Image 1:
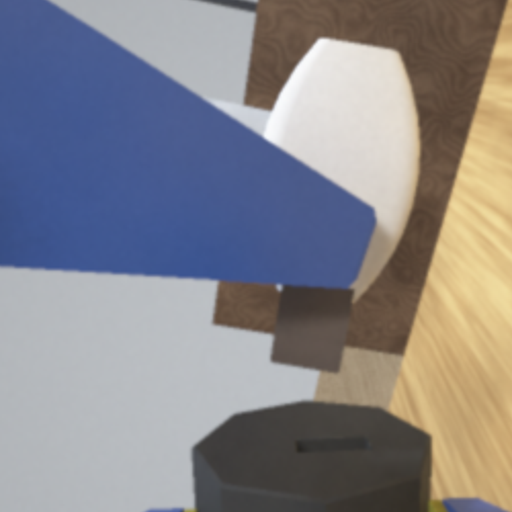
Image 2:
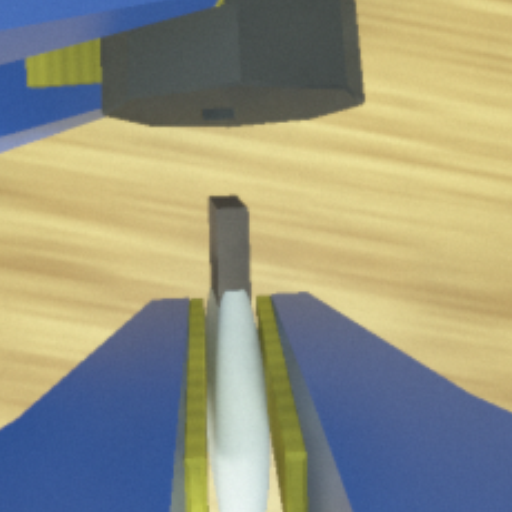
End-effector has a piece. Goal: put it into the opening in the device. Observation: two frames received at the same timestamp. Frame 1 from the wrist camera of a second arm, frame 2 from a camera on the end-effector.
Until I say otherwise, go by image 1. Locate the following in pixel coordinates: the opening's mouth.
[332, 443]
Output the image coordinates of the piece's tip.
[304, 364]
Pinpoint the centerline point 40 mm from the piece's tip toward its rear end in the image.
[355, 67]
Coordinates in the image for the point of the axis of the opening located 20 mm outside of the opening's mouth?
[330, 308]
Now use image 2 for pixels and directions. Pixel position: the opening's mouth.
[219, 114]
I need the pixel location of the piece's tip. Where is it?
[227, 201]
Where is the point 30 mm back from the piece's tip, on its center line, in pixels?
[233, 436]
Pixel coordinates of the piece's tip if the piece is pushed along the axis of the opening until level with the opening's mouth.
[222, 110]
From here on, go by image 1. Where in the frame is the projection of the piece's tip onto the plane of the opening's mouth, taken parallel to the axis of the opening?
[306, 444]
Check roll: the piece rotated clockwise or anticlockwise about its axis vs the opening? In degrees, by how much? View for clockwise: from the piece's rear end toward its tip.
clockwise, 6 degrees
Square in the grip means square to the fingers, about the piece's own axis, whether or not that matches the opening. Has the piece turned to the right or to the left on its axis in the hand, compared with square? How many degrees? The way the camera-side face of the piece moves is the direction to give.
left, 6 degrees
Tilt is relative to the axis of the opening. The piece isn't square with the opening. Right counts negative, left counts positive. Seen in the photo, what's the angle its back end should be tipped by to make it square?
11°
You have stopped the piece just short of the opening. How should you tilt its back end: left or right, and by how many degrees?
Left, 11°
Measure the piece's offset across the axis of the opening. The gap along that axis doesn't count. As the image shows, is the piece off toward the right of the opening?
No
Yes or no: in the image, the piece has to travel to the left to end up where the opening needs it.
No
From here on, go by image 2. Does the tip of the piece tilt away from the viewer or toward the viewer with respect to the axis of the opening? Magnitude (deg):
toward, 11 degrees
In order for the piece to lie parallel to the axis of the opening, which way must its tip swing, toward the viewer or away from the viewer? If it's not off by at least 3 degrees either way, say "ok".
away
